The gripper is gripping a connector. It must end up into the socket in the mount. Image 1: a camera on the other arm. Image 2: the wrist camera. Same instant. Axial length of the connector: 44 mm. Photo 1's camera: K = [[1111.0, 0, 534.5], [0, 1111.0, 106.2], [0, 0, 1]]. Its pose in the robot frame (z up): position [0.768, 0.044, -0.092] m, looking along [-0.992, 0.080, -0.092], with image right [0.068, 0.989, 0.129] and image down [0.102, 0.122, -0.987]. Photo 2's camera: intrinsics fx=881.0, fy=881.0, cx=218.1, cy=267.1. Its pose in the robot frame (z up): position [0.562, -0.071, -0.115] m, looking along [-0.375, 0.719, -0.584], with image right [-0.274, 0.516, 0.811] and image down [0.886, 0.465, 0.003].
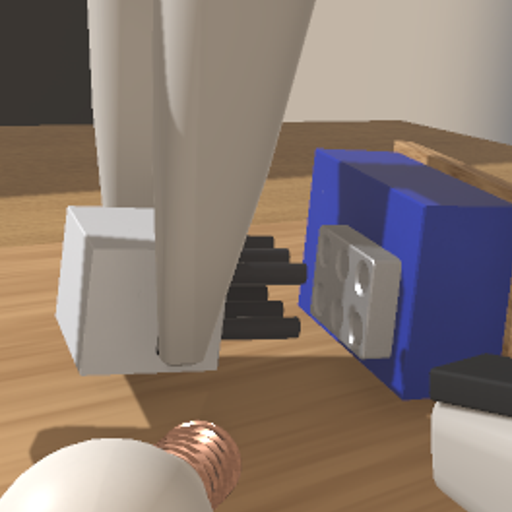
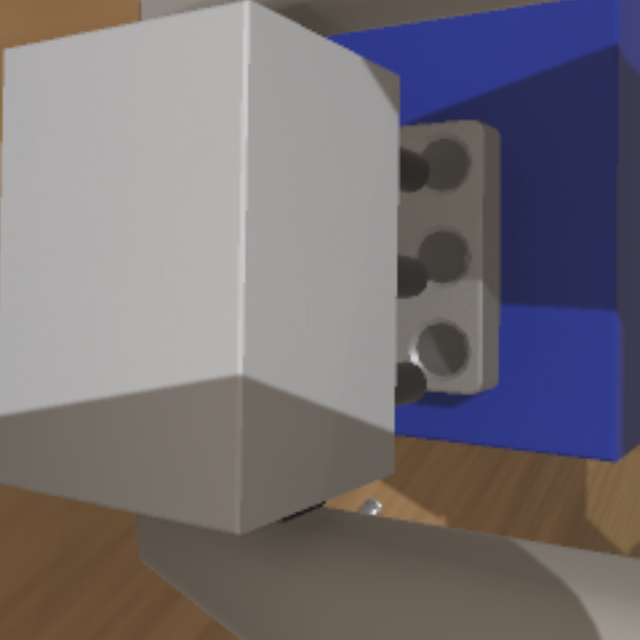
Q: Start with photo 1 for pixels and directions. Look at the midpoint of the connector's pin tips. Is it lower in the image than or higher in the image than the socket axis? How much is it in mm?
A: 1.2 mm higher

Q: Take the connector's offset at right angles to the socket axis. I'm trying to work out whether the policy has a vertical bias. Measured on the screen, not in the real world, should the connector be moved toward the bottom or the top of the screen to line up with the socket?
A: Bottom

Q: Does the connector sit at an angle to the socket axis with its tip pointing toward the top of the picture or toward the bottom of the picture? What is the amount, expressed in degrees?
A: 1° down

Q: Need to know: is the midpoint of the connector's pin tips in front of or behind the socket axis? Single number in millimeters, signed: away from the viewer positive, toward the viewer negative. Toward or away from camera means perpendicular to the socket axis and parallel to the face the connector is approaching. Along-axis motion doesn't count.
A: -3.1

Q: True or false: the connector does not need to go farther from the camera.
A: False

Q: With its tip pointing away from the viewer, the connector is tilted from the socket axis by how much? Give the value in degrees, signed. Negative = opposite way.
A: -1
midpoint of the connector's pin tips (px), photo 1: (283, 285)
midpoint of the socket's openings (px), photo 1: (339, 289)
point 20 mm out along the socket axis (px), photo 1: (255, 291)
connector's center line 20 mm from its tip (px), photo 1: (193, 285)
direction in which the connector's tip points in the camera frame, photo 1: [0.86, 0.08, 0.51]
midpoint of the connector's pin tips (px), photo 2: (360, 276)
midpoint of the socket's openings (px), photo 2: (396, 257)
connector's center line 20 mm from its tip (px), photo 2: (272, 272)
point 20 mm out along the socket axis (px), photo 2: (323, 253)
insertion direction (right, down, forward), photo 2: [0.58, 0.01, 0.81]
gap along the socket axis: 14.6 mm
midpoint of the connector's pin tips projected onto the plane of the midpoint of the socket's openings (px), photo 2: (411, 276)
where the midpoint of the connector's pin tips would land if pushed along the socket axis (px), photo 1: (344, 283)

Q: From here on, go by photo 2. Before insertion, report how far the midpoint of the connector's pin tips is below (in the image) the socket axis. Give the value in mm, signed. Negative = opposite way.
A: +2.6

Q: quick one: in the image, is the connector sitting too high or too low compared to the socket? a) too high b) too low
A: b
